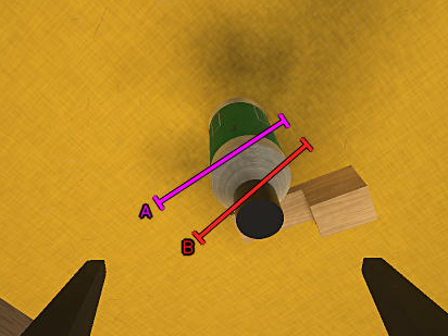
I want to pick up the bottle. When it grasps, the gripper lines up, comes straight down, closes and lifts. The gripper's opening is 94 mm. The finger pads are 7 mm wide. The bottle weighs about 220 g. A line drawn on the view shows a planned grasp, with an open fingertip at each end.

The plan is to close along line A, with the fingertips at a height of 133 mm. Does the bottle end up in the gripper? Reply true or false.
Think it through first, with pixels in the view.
Open fingertips: (158, 202) and (284, 120)
Way in: clear.
Between the pads: nothing. They close 17 mm to the side of it.
Answer: false
